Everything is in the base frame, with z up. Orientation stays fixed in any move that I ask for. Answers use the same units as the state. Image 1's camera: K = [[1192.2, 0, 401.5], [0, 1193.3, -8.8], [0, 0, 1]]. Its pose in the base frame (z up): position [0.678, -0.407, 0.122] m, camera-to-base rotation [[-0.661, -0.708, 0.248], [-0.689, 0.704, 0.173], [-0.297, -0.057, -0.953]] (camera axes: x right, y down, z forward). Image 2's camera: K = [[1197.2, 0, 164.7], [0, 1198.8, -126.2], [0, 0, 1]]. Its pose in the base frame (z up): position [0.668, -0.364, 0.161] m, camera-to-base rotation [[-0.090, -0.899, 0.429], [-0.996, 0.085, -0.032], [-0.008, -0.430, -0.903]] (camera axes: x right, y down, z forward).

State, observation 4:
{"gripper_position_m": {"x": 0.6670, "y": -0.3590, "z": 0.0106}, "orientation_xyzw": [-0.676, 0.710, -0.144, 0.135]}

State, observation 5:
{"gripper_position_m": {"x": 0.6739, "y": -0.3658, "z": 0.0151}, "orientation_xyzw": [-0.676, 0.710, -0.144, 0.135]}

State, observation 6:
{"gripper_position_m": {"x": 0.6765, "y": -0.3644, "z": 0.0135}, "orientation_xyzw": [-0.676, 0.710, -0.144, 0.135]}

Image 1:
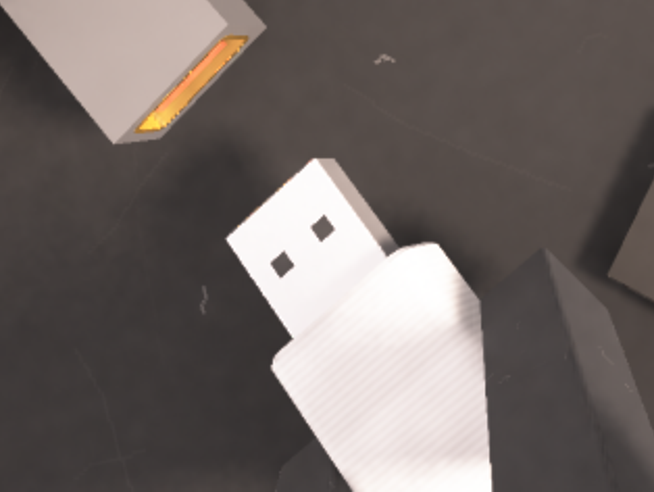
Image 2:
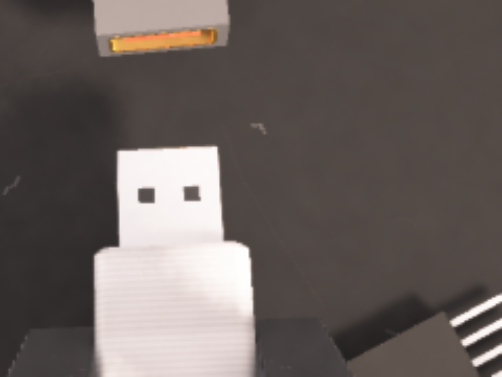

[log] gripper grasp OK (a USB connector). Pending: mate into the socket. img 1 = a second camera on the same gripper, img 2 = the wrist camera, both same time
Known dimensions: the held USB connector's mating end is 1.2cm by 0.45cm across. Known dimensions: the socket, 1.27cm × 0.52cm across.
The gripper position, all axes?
{"x": 0.6765, "y": -0.3644, "z": 0.0135}

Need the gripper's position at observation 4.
{"x": 0.6670, "y": -0.3590, "z": 0.0106}

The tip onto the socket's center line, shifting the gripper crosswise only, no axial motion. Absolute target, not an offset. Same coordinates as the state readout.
{"x": 0.6765, "y": -0.3651, "z": 0.0137}

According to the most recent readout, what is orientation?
[-0.676, 0.710, -0.144, 0.135]
